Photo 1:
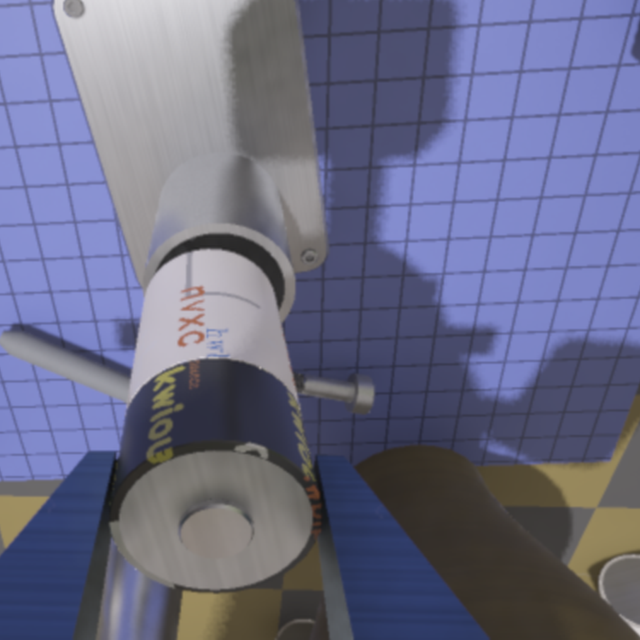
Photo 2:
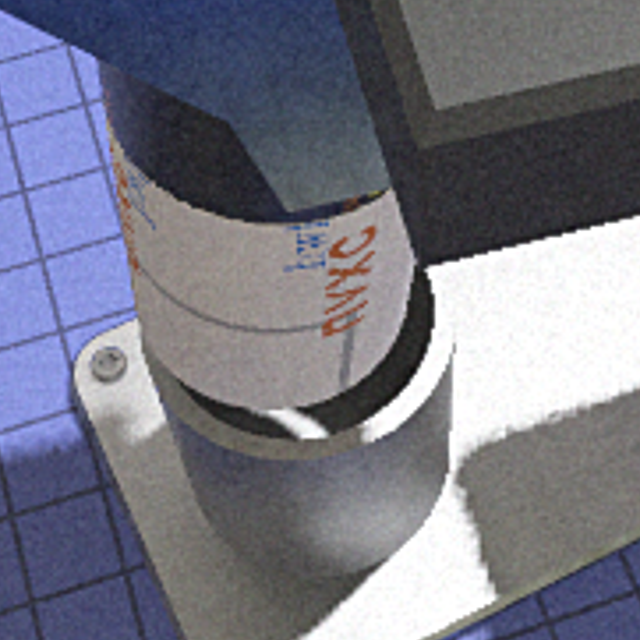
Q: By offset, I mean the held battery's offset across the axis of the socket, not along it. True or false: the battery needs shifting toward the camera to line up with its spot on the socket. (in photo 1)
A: True
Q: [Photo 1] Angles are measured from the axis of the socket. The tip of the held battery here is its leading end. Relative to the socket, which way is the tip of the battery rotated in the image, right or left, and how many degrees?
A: Left, 2 degrees
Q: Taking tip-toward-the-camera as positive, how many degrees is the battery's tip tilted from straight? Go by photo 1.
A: -5 degrees
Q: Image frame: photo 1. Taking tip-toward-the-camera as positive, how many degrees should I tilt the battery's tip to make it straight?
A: 5 degrees
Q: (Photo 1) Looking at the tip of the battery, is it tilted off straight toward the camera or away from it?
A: Away
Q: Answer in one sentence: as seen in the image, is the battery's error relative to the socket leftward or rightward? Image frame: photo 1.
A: Its error is leftward.
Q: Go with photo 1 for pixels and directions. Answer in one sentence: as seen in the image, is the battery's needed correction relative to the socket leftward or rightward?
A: Its needed correction is rightward.
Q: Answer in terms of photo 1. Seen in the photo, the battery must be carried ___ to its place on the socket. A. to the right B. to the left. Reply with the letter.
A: A
